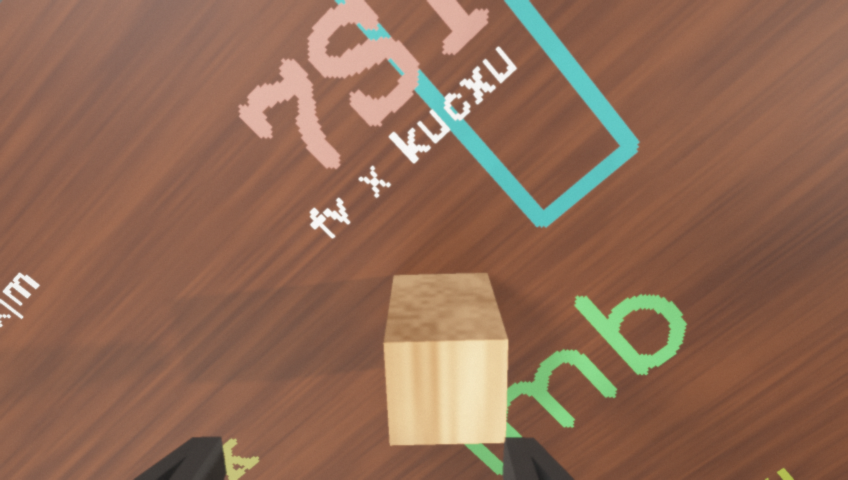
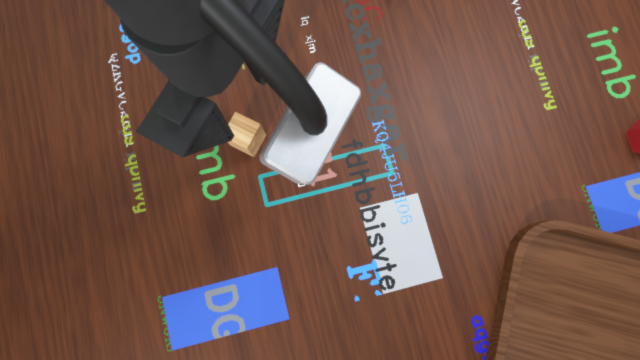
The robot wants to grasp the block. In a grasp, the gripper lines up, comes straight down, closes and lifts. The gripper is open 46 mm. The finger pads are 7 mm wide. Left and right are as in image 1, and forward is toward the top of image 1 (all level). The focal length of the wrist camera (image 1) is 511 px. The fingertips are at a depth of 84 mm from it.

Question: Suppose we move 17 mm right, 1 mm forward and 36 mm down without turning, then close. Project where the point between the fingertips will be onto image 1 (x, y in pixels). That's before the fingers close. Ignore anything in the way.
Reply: (453, 340)

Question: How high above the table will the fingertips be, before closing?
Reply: 14 mm

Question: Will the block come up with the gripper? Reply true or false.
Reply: true

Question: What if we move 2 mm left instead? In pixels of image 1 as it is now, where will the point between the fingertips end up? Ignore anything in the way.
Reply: (350, 455)

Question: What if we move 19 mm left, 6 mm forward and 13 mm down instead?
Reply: (270, 378)
